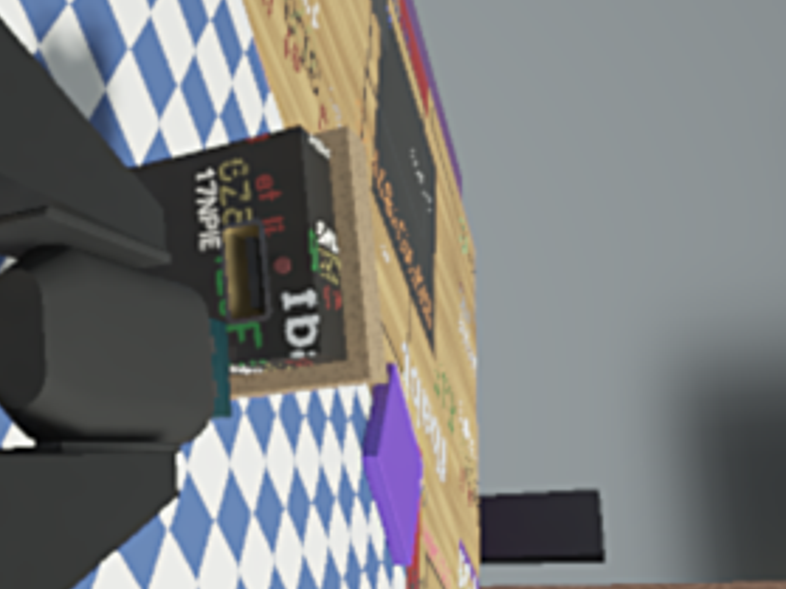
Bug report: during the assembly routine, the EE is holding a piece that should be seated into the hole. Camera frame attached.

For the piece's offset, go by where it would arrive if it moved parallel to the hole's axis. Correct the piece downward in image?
No
